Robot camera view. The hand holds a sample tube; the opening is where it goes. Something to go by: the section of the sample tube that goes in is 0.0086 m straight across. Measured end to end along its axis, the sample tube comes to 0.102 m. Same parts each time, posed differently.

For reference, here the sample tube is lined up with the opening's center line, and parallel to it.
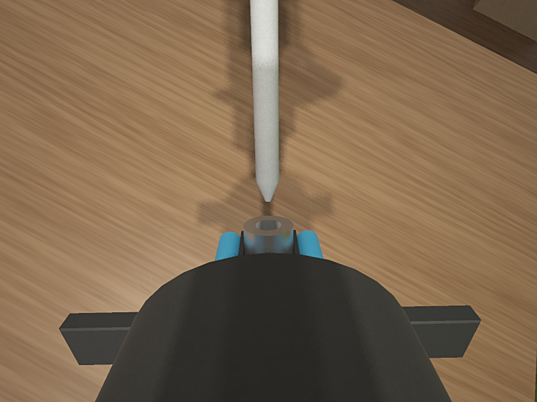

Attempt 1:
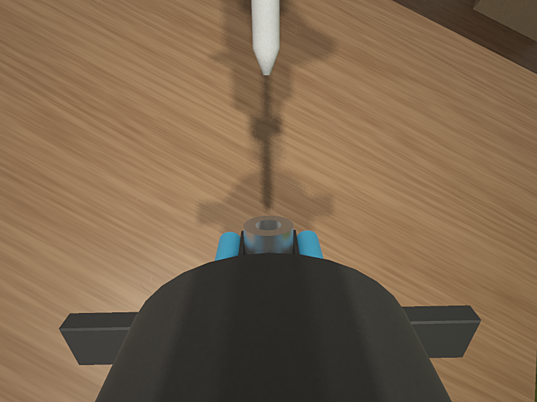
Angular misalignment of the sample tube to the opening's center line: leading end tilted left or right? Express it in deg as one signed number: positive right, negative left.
-0.1
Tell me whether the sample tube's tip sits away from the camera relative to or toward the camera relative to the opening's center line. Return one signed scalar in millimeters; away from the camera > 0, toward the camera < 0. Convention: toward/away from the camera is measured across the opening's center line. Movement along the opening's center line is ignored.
0
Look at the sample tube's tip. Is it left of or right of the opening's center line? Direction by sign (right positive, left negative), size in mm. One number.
0
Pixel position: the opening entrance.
[268, 224]

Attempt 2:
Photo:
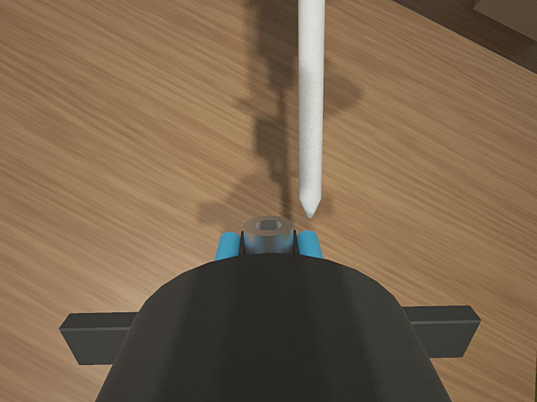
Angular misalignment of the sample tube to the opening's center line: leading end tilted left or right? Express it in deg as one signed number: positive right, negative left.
1.0
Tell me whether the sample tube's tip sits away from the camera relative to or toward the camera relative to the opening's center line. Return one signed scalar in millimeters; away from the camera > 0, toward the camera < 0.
2
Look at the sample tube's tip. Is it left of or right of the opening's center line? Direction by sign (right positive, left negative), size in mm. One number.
16
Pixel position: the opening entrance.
[268, 224]

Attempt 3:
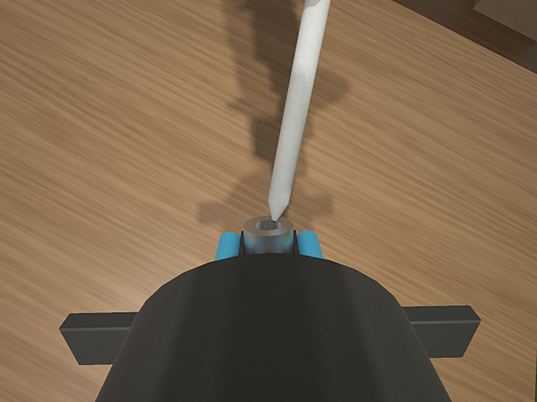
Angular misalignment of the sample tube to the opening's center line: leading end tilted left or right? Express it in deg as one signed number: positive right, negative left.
-11.3
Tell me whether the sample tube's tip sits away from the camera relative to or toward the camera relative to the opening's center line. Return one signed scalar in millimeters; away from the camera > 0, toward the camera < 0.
4
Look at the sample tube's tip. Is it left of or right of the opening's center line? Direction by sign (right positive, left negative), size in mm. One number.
2
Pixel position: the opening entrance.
[268, 224]

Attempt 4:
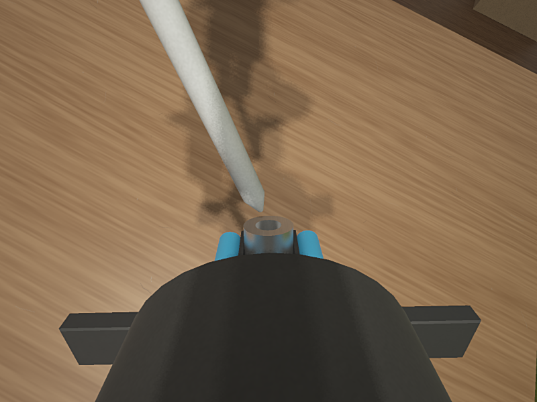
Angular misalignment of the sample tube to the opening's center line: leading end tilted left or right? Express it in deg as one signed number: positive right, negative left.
18.4
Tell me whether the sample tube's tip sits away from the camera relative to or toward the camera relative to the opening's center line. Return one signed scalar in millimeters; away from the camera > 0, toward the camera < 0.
2
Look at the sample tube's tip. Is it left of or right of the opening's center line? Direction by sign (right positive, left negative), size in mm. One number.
-3
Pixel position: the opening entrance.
[268, 224]

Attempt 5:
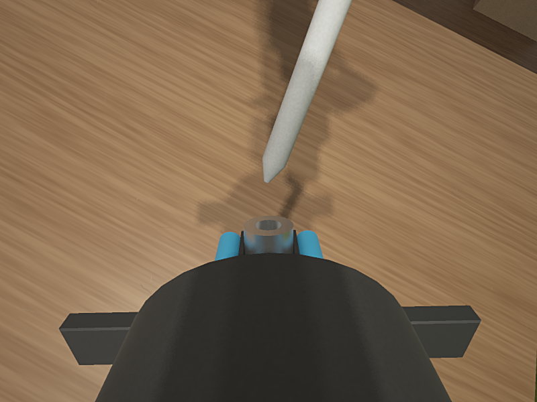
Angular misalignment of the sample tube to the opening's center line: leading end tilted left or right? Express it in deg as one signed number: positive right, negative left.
-20.4
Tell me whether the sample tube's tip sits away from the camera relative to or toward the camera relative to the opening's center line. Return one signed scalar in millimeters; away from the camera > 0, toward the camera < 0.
-3
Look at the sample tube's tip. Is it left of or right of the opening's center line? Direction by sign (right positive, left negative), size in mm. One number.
0
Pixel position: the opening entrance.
[268, 224]

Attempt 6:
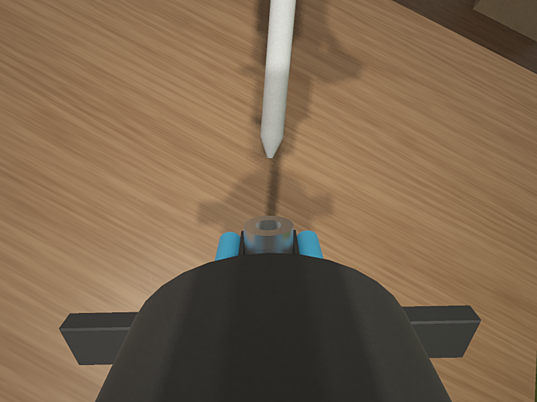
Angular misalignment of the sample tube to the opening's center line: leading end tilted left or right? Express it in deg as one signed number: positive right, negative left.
-5.8
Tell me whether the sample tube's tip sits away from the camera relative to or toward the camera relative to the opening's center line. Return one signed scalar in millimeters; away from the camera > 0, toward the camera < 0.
6
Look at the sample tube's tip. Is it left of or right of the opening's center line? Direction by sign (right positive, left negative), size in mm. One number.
1
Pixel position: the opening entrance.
[268, 224]

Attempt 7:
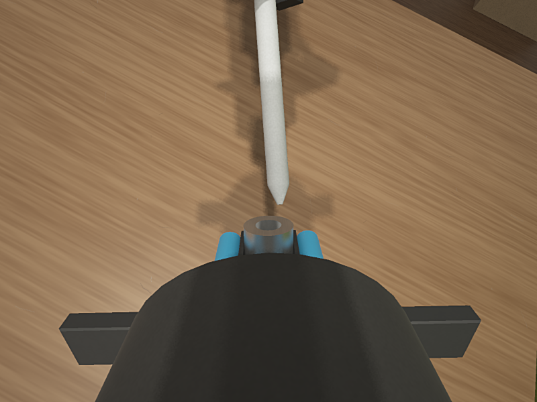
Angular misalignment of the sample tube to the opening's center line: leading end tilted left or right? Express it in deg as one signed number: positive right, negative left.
3.5
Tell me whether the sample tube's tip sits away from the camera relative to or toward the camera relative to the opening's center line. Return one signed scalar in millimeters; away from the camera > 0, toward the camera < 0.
2
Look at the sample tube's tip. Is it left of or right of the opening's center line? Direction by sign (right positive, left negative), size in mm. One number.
5
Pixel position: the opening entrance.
[268, 224]
